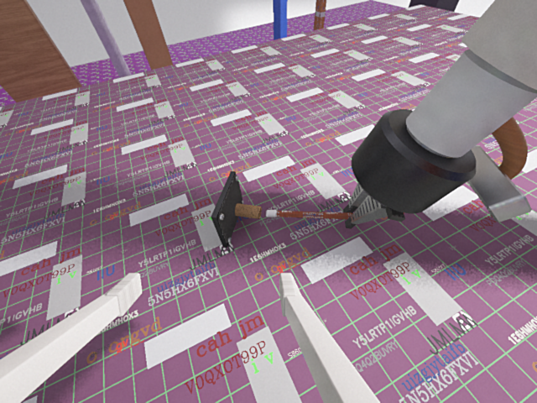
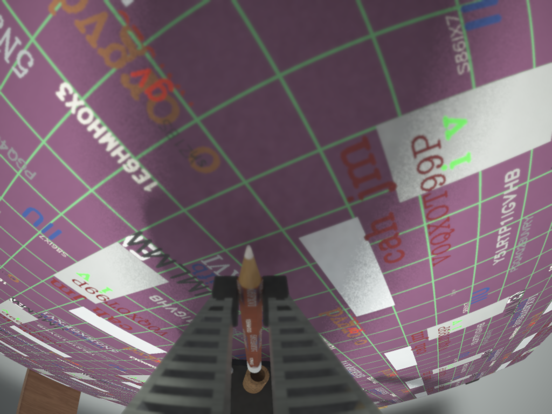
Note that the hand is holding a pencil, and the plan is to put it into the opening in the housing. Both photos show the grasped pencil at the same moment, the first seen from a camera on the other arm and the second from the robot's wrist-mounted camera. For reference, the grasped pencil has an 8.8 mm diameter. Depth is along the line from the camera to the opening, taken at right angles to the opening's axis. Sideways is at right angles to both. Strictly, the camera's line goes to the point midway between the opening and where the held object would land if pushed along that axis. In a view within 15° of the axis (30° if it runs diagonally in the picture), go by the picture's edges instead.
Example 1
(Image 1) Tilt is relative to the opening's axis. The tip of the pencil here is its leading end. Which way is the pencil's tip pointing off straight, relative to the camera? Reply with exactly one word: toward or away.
toward
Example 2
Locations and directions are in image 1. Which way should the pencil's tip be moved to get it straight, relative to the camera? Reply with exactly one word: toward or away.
away
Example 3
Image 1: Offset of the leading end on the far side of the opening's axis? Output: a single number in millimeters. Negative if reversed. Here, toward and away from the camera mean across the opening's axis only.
4.6
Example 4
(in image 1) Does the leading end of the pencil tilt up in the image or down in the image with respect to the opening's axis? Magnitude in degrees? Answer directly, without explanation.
6° down
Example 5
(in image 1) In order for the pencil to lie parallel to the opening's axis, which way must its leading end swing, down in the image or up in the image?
up
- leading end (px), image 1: (266,213)
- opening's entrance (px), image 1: (260,212)
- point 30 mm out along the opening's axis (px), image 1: (284,216)
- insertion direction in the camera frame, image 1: [-0.97, -0.13, 0.19]
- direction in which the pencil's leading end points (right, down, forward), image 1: [-0.99, -0.03, 0.12]
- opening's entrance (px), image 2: (257,374)
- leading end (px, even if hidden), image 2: (254,366)
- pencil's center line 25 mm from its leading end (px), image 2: (253,355)
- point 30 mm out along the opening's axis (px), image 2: (263,362)
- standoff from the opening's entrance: 7.1 mm
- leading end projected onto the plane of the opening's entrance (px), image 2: (253,369)
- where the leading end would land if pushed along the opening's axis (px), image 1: (261,212)
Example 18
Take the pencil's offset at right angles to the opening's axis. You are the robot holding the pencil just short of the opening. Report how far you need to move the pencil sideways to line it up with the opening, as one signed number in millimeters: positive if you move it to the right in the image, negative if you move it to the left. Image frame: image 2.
+4.1 mm
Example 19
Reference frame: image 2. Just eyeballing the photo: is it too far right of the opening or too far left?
It's too far left.
